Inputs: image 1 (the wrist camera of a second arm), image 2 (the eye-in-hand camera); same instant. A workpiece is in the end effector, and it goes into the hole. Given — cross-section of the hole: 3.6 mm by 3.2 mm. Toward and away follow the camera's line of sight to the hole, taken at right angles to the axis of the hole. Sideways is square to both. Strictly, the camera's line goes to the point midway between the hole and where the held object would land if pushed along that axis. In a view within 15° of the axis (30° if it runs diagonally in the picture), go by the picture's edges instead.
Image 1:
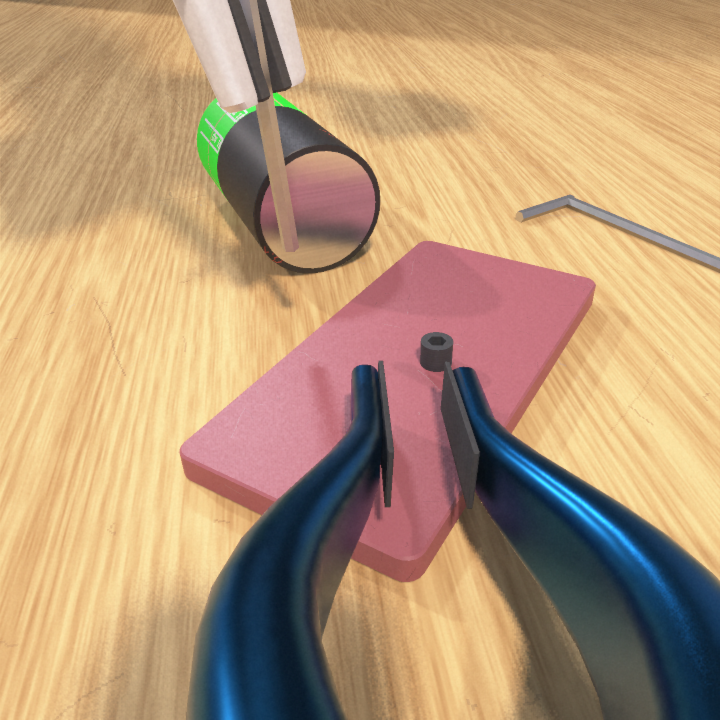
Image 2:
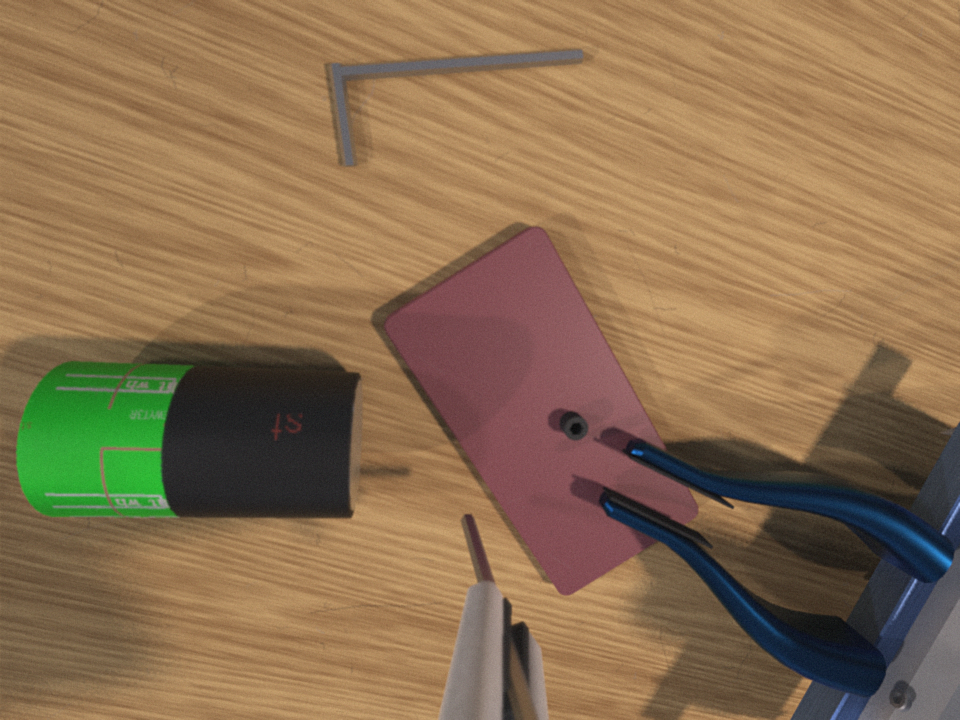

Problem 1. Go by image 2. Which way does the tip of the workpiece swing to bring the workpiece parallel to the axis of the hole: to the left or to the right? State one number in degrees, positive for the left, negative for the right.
-1
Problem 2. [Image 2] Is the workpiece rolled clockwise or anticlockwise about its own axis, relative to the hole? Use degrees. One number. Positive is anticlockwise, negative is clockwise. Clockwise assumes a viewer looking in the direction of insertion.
-2
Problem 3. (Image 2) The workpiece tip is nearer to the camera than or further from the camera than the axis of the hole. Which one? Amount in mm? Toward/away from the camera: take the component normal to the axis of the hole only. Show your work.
Image 2: tip at (467, 519), hole at (576, 428)
Image 1: tip at (291, 248), hole at (437, 340)
Let g be the gap along the axis, d the offset away from image 2's camera, and s the offset to the right in image 2
s ≈ -33.3 mm
In image 2 it looks -1.3 mm out along the axis: 0.42 g + 0.87 d + 0.25 s = -1.3
In image 1 it looks 17.1 mm out along the axis: 0.83 g - 0.49 d - 0.28 s = 17.1
Solving: g = 11.0 mm, d = 2.8 mm
Answer: Further, 2.8 mm
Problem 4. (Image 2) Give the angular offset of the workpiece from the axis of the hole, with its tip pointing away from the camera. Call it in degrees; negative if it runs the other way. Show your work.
Tip at (467, 519)
50 mm back along its center line: (525, 712)
If it were straight, that would be at (502, 685)
The difference has a component of 37.0 px further from the camera
At about 5.75 px/mm, that's 37.0 / 5.75 = 6.4 mm
Its tail end leans asin(6.4 / 50) = 7° that way, so its tip points nearer to the camera
Answer: -7
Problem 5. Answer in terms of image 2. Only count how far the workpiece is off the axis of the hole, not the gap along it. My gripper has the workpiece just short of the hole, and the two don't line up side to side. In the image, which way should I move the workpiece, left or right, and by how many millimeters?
Right, 33.3 mm
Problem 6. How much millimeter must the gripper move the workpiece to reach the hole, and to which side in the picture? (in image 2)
33.3 mm to the right
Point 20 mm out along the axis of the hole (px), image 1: (442, 245)
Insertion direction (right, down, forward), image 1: [0.02, 0.81, 0.58]
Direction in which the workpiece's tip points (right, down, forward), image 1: [0.08, 0.74, 0.67]
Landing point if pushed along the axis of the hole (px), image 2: (463, 497)
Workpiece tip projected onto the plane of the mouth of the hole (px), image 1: (295, 296)
